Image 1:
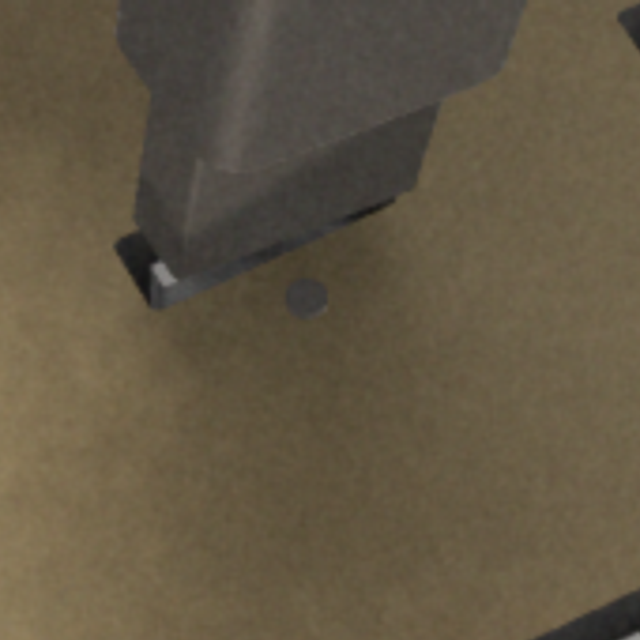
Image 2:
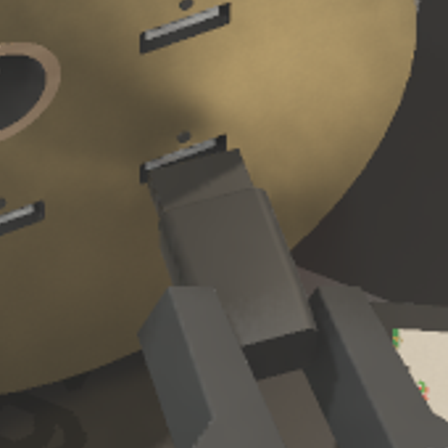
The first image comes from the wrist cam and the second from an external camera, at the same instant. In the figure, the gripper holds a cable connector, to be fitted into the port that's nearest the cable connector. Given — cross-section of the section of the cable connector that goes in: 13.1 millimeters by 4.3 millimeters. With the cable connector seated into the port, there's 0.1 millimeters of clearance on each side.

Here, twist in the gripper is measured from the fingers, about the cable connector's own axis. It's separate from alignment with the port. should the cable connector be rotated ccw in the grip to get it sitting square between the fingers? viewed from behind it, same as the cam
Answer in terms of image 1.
no
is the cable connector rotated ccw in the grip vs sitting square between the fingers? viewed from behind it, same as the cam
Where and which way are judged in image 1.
yes
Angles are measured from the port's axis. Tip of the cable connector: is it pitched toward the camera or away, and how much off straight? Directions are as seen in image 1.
Toward, 6°
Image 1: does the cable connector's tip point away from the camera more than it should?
no
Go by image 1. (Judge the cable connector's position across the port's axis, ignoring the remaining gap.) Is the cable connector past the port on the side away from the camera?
No
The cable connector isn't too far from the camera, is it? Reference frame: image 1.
No, it isn't.
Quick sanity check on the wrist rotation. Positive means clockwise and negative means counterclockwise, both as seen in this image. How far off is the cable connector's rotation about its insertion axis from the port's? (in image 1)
-2°
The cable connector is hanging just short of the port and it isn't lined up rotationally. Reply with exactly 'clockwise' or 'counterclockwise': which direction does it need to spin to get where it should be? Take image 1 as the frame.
clockwise
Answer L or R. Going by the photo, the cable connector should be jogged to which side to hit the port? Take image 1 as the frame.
L
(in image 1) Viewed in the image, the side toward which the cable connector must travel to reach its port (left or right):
Left
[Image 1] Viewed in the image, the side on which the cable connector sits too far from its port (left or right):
Right
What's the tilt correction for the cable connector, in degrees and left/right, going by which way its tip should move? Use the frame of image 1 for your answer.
6° right
